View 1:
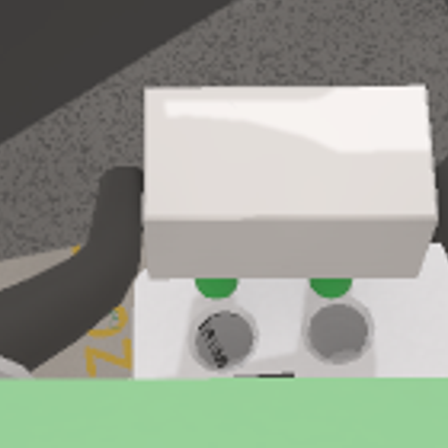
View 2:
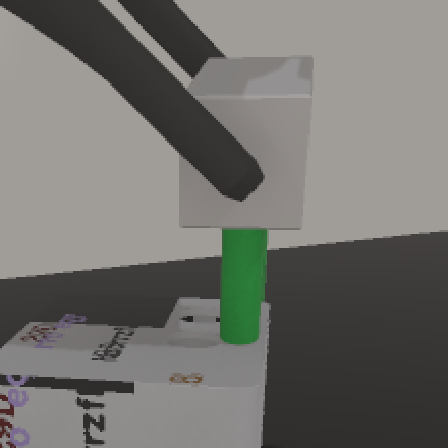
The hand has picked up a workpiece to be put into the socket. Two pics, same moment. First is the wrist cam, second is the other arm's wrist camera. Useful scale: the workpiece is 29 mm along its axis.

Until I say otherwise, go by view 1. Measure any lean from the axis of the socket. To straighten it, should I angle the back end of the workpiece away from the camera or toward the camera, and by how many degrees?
Away from the camera, 3 degrees

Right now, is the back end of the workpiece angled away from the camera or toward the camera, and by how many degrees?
Toward the camera, 3 degrees

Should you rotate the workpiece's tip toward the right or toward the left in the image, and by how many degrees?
Toward the right, 9°

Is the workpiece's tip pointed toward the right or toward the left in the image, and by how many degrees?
Toward the left, 9°

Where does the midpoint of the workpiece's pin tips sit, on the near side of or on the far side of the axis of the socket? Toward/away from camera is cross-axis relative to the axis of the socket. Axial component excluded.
Far side

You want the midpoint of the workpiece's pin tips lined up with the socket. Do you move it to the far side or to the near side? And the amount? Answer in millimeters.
6 mm to the near side
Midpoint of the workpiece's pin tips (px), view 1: (273, 278)
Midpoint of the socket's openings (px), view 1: (280, 333)
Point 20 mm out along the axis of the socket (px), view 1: (255, 259)
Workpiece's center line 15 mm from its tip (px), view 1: (280, 218)
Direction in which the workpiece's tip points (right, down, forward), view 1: [0.02, 0.47, 0.88]
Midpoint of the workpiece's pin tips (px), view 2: (242, 316)
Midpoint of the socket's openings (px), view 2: (198, 326)
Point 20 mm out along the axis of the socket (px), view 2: (203, 167)
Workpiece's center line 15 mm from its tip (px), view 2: (247, 201)
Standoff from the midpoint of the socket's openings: 1 mm
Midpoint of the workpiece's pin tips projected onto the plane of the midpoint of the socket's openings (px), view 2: (242, 328)
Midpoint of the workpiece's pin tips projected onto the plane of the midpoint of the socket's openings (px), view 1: (275, 283)
